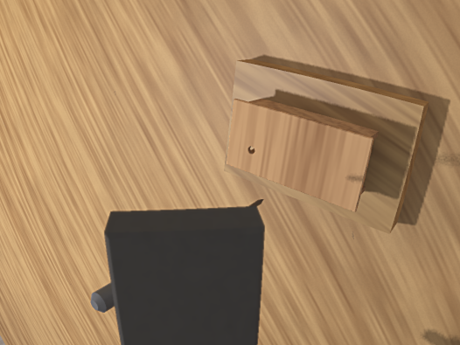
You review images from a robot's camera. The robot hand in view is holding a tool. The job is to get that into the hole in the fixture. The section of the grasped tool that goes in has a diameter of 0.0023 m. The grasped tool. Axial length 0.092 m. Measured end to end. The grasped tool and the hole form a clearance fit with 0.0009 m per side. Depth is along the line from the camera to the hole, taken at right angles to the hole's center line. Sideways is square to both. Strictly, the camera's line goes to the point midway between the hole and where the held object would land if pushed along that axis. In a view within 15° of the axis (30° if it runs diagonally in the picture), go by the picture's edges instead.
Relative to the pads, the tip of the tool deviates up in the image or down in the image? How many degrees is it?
0.0°
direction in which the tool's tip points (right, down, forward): [0.62, -0.25, 0.74]
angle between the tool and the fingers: 41.6°
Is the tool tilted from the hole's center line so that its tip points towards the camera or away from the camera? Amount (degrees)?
towards, 0.9°
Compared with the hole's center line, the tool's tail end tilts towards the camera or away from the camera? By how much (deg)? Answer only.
away, 0.9°
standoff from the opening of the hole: 36.3 mm
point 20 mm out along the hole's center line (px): (229, 159)
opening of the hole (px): (251, 150)
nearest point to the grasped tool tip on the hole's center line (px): (209, 168)
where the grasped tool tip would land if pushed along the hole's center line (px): (300, 176)
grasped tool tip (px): (263, 199)
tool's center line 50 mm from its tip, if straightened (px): (188, 244)
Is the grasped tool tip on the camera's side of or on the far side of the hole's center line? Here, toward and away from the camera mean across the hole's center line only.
camera's side
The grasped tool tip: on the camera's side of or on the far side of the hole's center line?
camera's side
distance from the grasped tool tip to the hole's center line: 30.4 mm
